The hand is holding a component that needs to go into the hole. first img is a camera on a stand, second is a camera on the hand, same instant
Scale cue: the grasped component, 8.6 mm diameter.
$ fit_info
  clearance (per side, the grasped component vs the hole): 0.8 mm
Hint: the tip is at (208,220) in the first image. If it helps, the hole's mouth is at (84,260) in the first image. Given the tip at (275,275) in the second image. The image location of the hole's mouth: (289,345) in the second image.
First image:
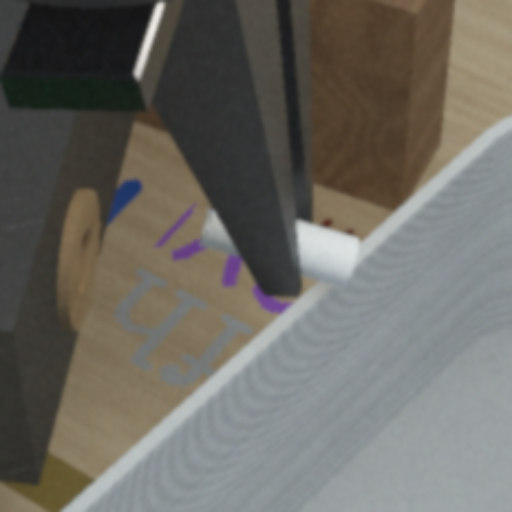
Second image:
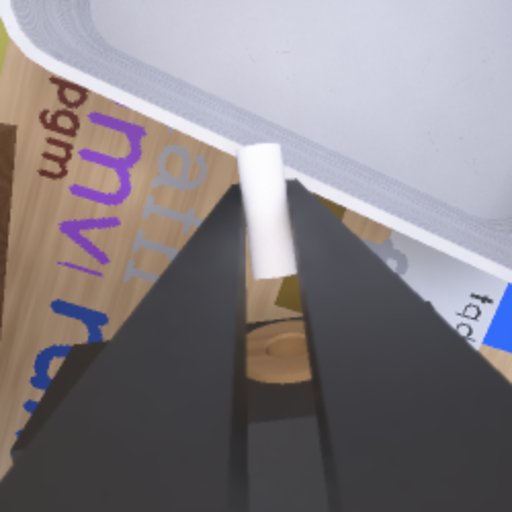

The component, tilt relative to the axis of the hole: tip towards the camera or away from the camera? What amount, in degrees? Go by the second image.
towards, 17 deg
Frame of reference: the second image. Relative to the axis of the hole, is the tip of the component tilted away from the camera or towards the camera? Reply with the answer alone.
towards
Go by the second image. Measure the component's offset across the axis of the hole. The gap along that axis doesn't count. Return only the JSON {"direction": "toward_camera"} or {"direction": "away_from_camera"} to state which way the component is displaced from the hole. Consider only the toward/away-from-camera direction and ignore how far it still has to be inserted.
{"direction": "toward_camera"}
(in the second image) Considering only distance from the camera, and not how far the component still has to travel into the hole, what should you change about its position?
Move it farther from the camera
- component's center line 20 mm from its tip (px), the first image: (324,255)
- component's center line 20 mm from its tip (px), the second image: (261,170)
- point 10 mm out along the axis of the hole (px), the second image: (283,302)
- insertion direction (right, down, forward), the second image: [0.14, 0.96, 0.22]
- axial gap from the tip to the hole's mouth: 21.4 mm
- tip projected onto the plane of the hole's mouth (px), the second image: (289,377)
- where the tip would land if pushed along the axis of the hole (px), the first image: (79,206)
